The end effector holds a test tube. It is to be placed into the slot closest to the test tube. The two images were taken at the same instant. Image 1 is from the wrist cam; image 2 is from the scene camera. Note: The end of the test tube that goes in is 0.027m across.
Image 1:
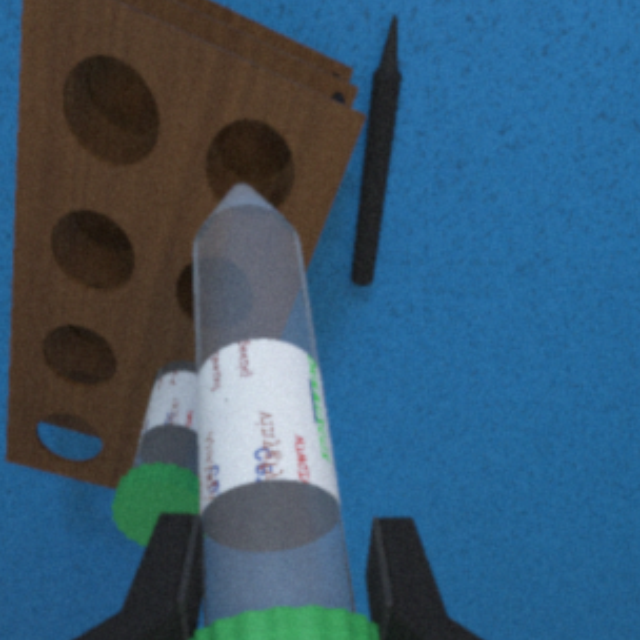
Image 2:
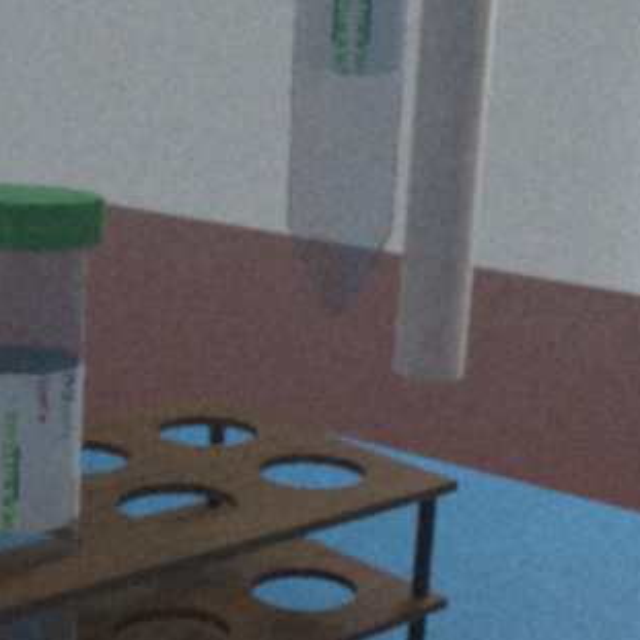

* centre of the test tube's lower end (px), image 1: (242, 196)
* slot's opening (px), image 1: (250, 171)
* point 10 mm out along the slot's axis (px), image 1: (248, 182)
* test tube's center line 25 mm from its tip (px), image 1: (247, 258)
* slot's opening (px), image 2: (312, 470)
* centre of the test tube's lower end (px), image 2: (335, 310)
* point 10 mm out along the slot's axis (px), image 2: (314, 433)
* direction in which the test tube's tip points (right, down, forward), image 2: [-0.09, 0.89, 0.44]
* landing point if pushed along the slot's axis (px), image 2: (325, 463)
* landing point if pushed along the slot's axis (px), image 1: (249, 146)

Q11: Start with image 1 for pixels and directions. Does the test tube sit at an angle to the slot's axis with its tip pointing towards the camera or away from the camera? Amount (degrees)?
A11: 12.5 degrees towards

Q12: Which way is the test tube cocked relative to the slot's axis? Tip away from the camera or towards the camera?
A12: towards

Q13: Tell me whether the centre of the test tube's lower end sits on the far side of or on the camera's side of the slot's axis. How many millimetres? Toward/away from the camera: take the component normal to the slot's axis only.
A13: 6.9 mm to the camera's side

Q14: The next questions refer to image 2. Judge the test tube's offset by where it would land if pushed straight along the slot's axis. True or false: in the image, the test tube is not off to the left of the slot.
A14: True

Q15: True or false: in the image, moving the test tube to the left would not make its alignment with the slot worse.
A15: True

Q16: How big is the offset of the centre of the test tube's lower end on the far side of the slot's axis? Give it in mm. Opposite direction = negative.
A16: 6.3

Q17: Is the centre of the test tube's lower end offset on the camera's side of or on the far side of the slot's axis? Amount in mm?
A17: 6.3 mm to the far side
